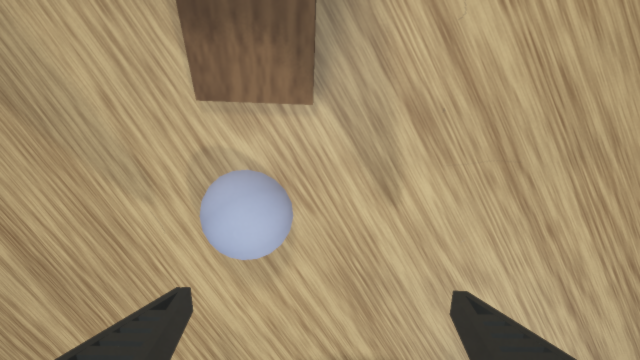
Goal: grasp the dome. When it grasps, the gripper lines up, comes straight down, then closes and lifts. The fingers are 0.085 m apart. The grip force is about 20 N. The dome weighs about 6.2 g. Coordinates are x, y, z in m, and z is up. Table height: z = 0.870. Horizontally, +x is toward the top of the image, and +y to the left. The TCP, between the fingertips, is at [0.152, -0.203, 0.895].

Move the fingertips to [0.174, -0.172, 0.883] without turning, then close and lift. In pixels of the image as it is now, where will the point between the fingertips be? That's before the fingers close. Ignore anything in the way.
[230, 223]

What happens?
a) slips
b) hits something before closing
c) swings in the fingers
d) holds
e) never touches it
a

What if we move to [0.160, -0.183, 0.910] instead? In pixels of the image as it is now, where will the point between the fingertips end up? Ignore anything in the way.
[251, 310]

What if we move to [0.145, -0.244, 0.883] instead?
[436, 296]
